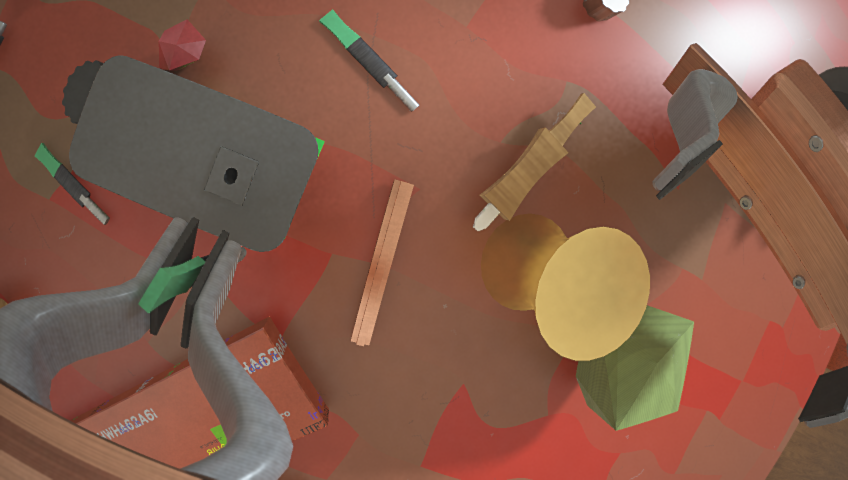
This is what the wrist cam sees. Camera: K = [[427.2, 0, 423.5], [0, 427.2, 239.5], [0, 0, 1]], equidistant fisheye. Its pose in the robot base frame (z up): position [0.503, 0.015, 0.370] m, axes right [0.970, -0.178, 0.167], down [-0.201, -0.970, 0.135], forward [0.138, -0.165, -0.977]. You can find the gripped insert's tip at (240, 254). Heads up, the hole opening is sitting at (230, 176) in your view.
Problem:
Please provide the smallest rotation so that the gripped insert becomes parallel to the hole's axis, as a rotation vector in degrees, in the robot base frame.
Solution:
[7, 5, 0]
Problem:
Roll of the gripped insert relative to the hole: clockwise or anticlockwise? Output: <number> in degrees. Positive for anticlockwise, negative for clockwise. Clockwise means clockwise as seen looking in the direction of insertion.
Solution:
-16
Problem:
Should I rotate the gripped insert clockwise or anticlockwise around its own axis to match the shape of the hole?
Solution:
anticlockwise
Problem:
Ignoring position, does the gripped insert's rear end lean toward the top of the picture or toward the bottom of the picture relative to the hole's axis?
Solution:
up
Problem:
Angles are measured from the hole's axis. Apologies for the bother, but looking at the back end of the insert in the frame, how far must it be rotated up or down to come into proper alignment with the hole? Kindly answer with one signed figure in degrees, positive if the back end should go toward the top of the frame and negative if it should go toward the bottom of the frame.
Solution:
-6°
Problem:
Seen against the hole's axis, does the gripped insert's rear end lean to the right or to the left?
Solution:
left
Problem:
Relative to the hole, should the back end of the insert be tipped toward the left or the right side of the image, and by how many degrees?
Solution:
Toward the right side, 6 degrees
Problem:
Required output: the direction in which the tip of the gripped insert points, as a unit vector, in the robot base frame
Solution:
[-0.01, -0.06, -1.00]
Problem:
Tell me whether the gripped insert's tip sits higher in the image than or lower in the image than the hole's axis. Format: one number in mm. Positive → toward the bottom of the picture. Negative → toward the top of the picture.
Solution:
+21
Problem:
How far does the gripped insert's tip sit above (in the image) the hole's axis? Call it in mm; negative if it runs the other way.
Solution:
-21
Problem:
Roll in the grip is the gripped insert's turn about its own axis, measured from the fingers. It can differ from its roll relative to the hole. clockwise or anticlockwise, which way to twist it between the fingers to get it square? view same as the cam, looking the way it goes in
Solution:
anticlockwise
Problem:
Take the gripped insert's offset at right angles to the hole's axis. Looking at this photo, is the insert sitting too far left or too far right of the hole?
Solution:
It's sitting too far right.
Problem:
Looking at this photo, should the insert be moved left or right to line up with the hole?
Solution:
It should be moved left.
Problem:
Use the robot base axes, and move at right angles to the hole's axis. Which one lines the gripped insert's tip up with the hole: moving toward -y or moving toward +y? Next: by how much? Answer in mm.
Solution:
21 mm +y
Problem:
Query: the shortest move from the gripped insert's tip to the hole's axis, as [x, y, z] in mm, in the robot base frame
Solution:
[0.4, 20.9, 1.4]
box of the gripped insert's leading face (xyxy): [233, 246, 246, 261]
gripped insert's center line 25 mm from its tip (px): (211, 266)
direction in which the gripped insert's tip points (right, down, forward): [-0.17, -0.07, 0.98]
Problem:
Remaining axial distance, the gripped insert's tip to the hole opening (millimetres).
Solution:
Can't tell exactly when looking along the axis: about 9 to 23 mm. A look from the side would settle it.
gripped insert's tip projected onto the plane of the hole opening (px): (245, 245)
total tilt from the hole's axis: 9°
